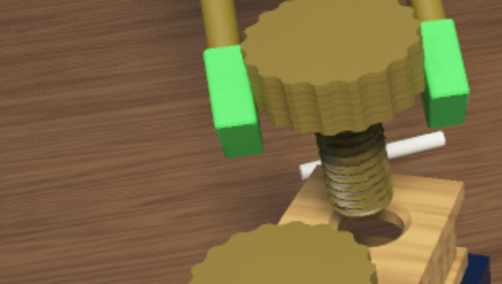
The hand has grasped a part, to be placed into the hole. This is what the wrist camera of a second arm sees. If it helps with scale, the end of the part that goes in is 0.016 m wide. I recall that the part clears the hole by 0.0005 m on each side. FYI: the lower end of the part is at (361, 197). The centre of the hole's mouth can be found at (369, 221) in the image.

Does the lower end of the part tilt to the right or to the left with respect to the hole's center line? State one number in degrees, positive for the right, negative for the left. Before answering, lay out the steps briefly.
Lower end at (361, 197)
30 mm back along its center line: (342, 93)
If it were straight, that would be at (347, 88)
The difference has a component of 5.9 px to the left
At about 4.53 px/mm, that's 5.9 / 4.53 = 1.3 mm
Its top leans asin(1.3 / 30) = 2° that way, so its lower end points to the right
Final answer: 2

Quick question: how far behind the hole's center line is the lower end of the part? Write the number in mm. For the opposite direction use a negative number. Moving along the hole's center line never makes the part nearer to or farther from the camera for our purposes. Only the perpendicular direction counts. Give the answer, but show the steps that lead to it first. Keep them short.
Lower end at (361, 197), hole at (369, 221)
Gap along the axis ≈ 10.0 mm
Pushed straight in, it lands at (366, 230)
Its miss has a component of 8.1 px toward the viewer
Scale that way ≈ 2.4 px/mm
Offset = 8.1 / 2.4 = 3.4 mm
Final answer: -3.4

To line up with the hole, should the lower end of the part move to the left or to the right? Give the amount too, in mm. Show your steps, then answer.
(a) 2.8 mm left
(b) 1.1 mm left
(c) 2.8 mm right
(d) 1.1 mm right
Lower end at (361, 197), hole at (369, 221)
Gap along the axis ≈ 10.0 mm
Pushed straight in, it lands at (366, 230)
Its miss has a component of 4.6 px to the left
Scale that way ≈ 4.01 px/mm
Offset = 4.6 / 4.01 = 1.1 mm
Final answer: d

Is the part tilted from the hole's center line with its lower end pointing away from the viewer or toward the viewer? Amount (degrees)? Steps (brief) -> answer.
If it were straight, the part would be seen about 55° from end-on
It's seen about 51° from end-on
Its top leans 55 - 51 = 4° toward the viewer, so its lower end points away from the viewer
Final answer: Away, 4°

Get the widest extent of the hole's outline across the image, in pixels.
68 px

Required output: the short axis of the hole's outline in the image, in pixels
40 px

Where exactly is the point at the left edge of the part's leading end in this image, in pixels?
(332, 202)

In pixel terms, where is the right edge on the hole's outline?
(403, 217)

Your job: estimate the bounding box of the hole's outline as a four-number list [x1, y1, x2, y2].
[335, 201, 403, 242]

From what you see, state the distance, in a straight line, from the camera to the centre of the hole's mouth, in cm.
25.6 cm

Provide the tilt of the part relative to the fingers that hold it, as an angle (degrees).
60°

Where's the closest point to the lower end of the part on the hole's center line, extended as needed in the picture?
(365, 189)
